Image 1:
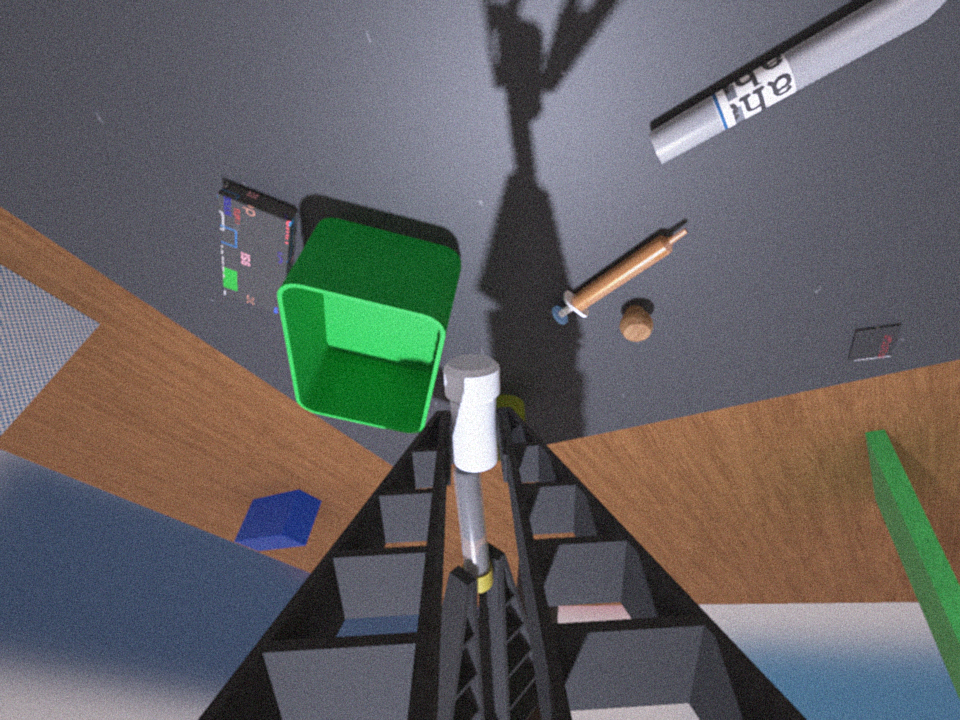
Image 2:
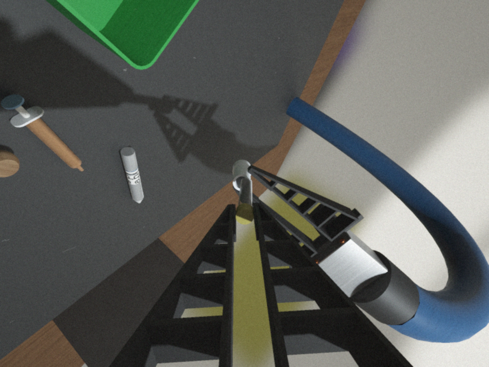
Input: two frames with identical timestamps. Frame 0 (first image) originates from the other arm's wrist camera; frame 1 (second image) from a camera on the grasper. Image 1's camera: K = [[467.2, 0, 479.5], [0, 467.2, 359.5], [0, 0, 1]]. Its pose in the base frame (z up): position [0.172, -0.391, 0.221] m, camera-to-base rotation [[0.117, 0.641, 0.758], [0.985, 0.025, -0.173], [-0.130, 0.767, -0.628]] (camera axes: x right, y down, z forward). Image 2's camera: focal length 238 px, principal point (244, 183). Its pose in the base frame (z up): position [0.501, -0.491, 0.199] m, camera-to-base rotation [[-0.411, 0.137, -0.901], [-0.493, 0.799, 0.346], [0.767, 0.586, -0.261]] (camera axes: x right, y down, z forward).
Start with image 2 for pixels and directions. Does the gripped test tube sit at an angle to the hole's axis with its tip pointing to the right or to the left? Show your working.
Tip at (246, 182)
50 mm back along its center line: (244, 214)
If it were straight, that would be at (247, 212)
The difference has a component of 2.9 px to the left
At about 1.54 px/mm, that's 2.9 / 1.54 = 1.9 mm
Its rear end leans asin(1.9 / 50) = 2° that way, so its tip points to the right
So: right
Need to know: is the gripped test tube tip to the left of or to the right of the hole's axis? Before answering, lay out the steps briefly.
Tip at (246, 182), hole at (241, 182)
Gap along the axis ≈ 1.9 mm
Pushed straight in, it lands at (246, 181)
Its miss has a component of 4.4 px to the right
Scale that way ≈ 1.18 px/mm
Offset = 4.4 / 1.18 = 3.7 mm
So: right
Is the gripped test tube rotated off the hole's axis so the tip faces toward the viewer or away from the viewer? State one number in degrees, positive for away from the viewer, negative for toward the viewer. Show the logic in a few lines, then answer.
Tip at (246, 182)
50 mm back along its center line: (244, 214)
If it were straight, that would be at (247, 212)
The difference has a component of 1.3 px away from the viewer
At about 1.33 px/mm, that's 1.3 / 1.33 = 1.0 mm
Its rear end leans asin(1.0 / 50) = 1° that way, so its tip points toward the viewer
So: -1
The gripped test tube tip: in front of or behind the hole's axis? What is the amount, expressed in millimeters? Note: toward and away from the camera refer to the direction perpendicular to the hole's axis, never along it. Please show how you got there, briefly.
Image 2: tip at (246, 182), hole at (241, 182)
Image 1: tip at (466, 467), hole at (476, 459)
Let g be the gap along the axis, d the offset away from image 2's camera, and s the offset to the right in image 2
s ≈ 3.7 mm
In image 2 it looks -0.6 mm out along the axis: 0.4 g + 0.92 d - 0.02 s = -0.6
In image 1 it looks 2.6 mm out along the axis: 0.84 g + 0.37 d + 0.4 s = 2.6
Solving: g = 2.0 mm, d = -1.4 mm
So: 1.4 mm in front
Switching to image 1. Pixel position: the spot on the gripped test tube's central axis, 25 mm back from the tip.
(472, 523)
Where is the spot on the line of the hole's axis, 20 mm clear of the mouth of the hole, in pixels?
(478, 505)
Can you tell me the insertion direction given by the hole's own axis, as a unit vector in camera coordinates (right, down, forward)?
[-0.04, -0.93, -0.36]
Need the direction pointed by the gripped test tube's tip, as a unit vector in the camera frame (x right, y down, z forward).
[-0.08, -0.92, -0.38]
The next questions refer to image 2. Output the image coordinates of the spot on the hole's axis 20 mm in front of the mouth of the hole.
(241, 193)
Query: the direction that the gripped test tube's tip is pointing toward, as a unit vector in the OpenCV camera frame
[0.03, -0.42, 0.91]
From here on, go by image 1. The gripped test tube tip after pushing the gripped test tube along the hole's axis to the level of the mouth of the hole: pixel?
(466, 462)
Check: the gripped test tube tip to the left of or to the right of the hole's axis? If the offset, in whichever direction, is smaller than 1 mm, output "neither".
left
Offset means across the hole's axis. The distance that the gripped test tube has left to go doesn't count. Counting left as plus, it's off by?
3.6 mm
